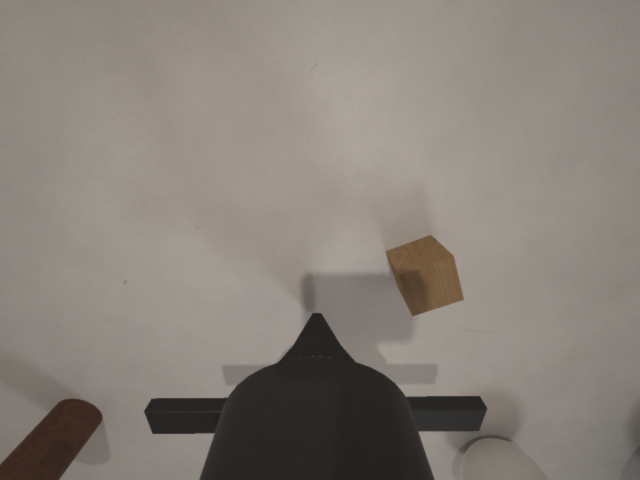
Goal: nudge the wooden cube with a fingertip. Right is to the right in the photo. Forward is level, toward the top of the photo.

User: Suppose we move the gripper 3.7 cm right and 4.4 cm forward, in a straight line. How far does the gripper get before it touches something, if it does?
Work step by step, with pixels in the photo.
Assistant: Path of the gripper's tip: (316, 322) to (388, 252)
Height above the table: 0.8 cm to 0.8 cm
After 4.6 cm, a finger hits the wooden cube at (398, 274).
Answer: About 4.6 cm
